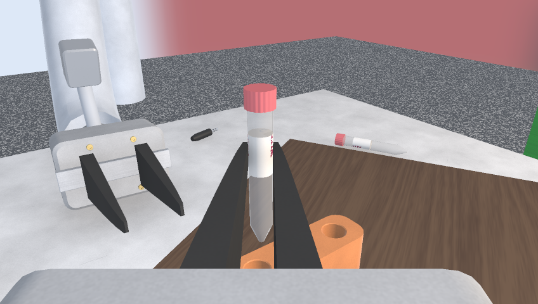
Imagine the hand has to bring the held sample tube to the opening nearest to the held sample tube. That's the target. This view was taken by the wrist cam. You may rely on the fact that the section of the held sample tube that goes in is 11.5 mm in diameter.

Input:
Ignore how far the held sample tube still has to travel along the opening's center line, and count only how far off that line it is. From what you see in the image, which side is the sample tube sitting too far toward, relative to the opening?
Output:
The right
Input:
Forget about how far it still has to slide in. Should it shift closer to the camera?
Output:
No
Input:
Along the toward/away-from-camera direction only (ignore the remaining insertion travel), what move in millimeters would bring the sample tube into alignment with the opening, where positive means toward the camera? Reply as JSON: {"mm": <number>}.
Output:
{"mm": -2}
